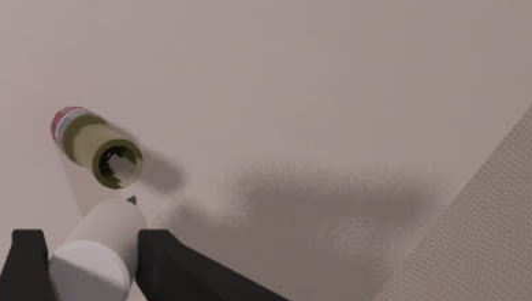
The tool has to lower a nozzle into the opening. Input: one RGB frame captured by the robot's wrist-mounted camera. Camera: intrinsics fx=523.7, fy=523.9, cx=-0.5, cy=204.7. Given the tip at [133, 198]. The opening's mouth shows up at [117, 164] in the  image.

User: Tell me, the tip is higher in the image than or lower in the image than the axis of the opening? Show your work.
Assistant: Tip at [133, 198], opening at [117, 164]
Gap along the axis ≈ 0.5 mm
Pushed straight in, it lands at [133, 198]
Its miss has a component of 34.1 px down in the image
Scale that way ≈ 2.5 px/mm
Offset = 34.1 / 2.5 = 13.6 mm
Answer: lower
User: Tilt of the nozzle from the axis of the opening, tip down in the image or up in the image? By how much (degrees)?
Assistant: 3° down
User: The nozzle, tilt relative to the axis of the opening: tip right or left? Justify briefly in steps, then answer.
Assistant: Tip at [133, 198]
50 mm back along its center line: [117, 227]
If it were straight, that would be at [174, 237]
The difference has a component of 55.1 px left
At about 3.28 px/mm, that's 55.1 / 3.28 = 16.8 mm
Its tail end leans asin(16.8 / 50) = 20° that way, so its tip points right
Answer: right
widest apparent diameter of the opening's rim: 39 px
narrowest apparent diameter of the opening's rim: 36 px
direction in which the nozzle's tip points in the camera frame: [0.34, -0.19, 0.92]
